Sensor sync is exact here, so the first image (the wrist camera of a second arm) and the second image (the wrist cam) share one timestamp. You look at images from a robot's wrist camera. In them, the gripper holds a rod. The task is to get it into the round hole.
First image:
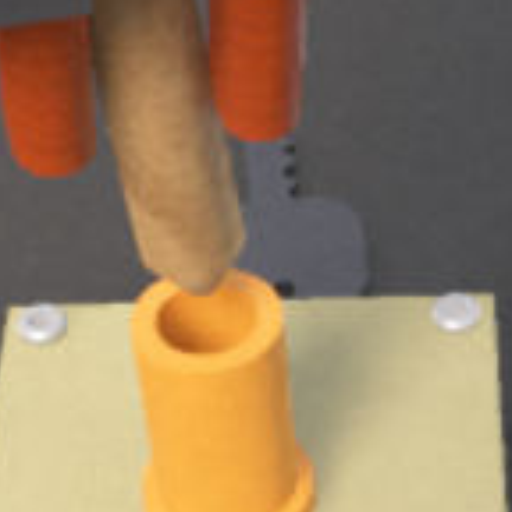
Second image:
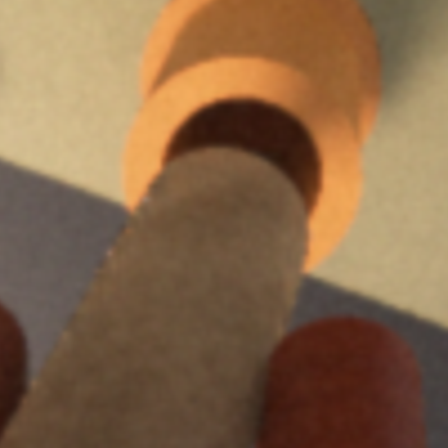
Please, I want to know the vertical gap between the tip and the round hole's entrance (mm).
5.5 mm
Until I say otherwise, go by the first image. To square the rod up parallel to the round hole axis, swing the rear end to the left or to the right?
right
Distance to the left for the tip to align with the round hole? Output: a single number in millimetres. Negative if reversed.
0.0
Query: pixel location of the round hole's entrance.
(206, 318)
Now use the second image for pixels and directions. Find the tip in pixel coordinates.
(237, 197)
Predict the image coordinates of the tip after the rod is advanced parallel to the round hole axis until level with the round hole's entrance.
(241, 175)
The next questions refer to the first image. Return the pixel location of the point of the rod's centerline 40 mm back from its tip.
(140, 22)
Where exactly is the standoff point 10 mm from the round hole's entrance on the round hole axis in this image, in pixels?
(198, 257)
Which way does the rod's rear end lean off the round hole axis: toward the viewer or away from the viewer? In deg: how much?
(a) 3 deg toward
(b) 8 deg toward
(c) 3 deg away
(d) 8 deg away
a
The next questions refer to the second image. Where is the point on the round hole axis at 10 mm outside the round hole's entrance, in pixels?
(232, 217)
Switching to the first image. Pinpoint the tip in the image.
(202, 284)
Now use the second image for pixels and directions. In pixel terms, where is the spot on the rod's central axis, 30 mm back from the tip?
(161, 376)
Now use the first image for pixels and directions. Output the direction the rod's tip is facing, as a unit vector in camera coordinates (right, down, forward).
[0.07, 0.65, 0.76]
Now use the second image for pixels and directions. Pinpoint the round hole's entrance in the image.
(241, 176)
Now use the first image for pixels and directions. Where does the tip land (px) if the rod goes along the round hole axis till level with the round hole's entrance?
(206, 318)
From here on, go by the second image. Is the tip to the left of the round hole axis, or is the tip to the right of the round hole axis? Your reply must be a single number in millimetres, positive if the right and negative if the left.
0.0
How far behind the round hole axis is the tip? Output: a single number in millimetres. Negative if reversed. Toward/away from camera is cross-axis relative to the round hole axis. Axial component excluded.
-0.1
